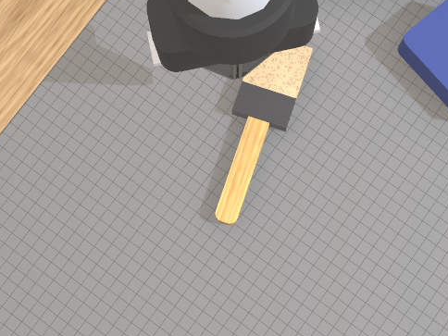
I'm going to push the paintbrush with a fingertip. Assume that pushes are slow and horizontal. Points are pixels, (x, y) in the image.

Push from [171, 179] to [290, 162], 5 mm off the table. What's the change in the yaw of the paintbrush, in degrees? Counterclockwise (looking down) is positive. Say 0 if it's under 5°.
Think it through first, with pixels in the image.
In the image, it goes mostly right.
The center of mass is at [261, 114].
The push's line passes below the center of mass.
Pushing right, below the center of mass, turns it counterclockwise.
Answer: 36
